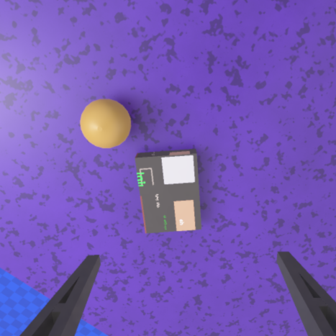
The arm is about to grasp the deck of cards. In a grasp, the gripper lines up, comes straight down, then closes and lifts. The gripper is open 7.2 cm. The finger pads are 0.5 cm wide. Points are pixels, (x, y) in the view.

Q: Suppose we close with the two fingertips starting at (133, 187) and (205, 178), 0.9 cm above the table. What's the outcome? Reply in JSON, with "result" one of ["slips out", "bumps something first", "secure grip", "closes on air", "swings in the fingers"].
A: {"result": "secure grip"}
